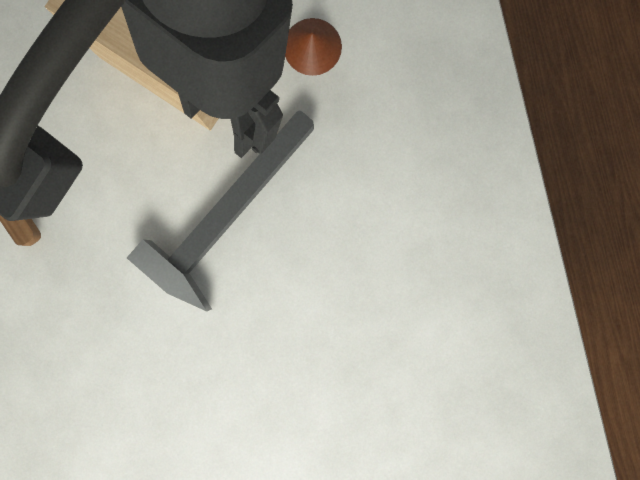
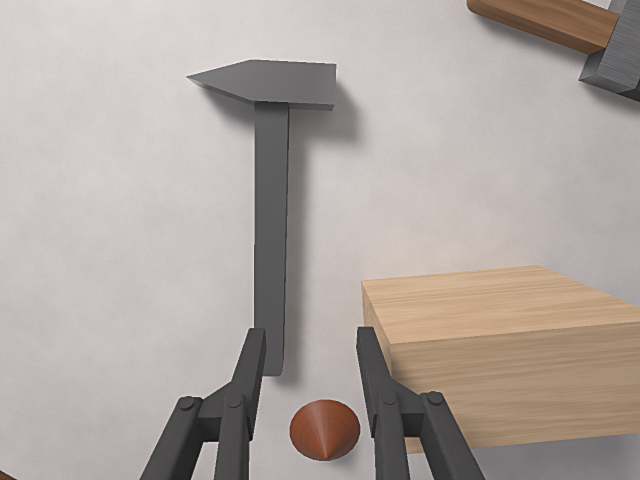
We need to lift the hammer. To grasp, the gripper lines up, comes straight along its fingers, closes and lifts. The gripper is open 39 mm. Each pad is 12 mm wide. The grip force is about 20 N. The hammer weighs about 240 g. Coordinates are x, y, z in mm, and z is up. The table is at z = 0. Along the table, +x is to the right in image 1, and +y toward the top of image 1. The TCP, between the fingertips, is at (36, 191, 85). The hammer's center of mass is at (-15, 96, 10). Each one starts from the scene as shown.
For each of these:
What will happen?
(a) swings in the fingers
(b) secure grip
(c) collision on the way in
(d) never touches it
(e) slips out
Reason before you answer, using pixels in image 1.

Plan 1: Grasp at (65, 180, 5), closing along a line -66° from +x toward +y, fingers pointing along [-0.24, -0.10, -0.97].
Open fingertips: (261, 148) and (278, 188)
Their height above the table: 5 mm
Way in: clear.
The fingers overlap it by 13 mm from their tips.
Width at the pads: 26 mm
Once gripped, the pads press on it about 20° from head-on.
Weight: about 240 g
Center of mass: (176, 263)
That's more twist than the pads can resist.
Answer: a

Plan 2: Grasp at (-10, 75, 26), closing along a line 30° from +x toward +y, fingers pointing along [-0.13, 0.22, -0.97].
Open fingertips: (155, 300) and (196, 277)
Their height above the table: 26 mm
Way in: clear.
Between the pads: nothing. They close 4 mm short of it.
Answer: d

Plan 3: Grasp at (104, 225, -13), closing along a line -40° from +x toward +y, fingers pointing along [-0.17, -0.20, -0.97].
Open fingertips: (298, 109) and (330, 136)
Their height above the table: -13 mm
Way in: a finger hits the table at (342, 129).
Answer: c

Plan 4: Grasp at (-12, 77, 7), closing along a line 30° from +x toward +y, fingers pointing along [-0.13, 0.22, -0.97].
Open fingertips: (161, 296) and (200, 273)
Their height above the table: 7 mm
Way in: clear.
The fingers overlap it by 15 mm from their tips.
Width at the pads: 22 mm
Once gripped, the pads press on it about 5° from head-on.
Weight: about 240 g
Center of mass: (176, 263)
The pads can hold that.
Answer: b

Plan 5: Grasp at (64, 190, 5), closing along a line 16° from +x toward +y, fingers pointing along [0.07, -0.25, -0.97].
Open fingertips: (248, 162) and (290, 150)
Their height above the table: 5 mm
Way in: a finger hits the hammer at (294, 135).
Answer: c
